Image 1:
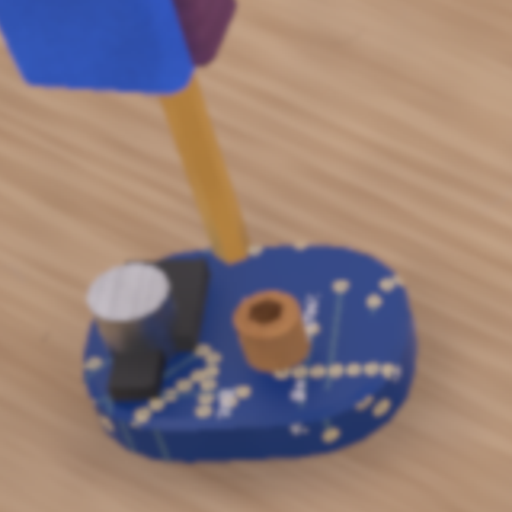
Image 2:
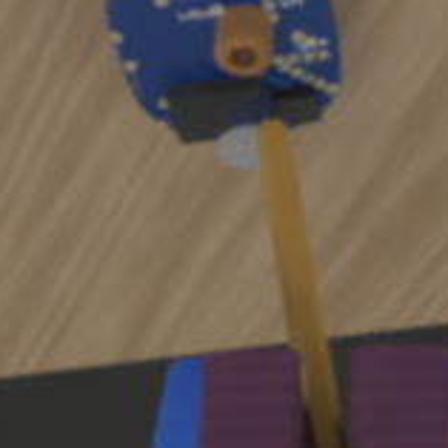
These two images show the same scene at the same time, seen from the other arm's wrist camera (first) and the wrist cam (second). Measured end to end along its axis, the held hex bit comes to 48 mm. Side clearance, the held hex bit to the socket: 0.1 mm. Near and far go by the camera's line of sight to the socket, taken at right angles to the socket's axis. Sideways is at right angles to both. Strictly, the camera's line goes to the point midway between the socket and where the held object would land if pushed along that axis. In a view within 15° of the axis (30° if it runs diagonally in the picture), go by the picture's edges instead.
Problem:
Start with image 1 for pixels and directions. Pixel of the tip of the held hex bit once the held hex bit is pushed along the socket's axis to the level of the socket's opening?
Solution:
(261, 335)
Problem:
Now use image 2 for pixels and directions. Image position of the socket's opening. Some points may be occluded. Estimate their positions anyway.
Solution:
(243, 57)
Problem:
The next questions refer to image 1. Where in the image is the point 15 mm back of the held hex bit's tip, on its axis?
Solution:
(196, 143)
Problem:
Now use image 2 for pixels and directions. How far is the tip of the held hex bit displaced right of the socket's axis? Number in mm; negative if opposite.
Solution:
3.1
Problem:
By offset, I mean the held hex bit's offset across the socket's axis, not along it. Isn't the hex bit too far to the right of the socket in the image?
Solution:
Yes
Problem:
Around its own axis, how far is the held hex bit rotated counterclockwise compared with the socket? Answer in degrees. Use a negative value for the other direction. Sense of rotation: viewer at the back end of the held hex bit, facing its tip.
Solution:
-9
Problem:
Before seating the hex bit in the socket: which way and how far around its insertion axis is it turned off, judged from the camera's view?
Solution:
clockwise 9°
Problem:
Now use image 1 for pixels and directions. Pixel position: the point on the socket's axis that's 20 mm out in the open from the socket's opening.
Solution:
(215, 156)
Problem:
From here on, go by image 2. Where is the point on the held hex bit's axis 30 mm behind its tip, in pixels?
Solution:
(310, 355)
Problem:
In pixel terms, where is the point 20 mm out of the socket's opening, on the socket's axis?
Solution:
(239, 196)
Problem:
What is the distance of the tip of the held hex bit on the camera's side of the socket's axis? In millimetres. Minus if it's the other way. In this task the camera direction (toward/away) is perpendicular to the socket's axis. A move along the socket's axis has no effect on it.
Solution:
0.6
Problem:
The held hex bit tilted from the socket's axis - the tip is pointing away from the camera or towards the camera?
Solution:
Away
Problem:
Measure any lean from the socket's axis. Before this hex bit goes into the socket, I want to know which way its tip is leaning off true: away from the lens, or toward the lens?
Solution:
Away from the lens
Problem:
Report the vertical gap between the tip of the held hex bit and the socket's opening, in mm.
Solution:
11.3 mm
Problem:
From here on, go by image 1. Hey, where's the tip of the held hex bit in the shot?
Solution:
(233, 250)
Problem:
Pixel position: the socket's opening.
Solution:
(265, 311)
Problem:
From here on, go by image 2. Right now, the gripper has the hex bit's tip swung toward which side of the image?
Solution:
Left
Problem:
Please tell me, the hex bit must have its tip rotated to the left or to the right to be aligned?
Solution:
To the right.
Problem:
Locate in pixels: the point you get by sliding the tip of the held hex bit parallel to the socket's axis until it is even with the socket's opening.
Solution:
(271, 54)
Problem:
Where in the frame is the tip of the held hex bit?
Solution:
(271, 129)
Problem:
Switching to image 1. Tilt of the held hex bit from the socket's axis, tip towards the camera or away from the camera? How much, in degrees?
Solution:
Away, 8°
